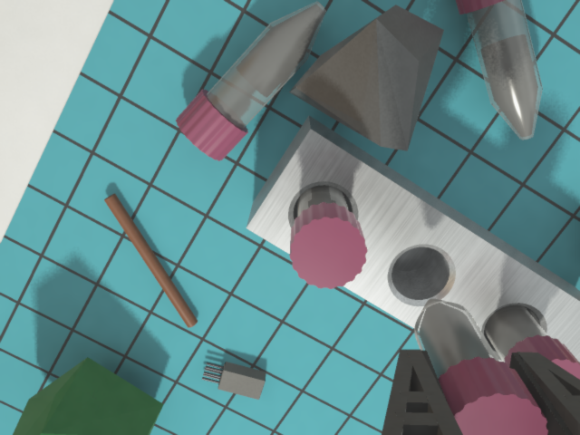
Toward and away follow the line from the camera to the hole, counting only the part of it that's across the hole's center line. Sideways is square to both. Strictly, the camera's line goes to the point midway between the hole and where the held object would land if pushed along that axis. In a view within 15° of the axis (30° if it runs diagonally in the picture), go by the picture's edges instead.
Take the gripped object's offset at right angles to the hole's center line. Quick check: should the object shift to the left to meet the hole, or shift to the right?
It should shift to the right.
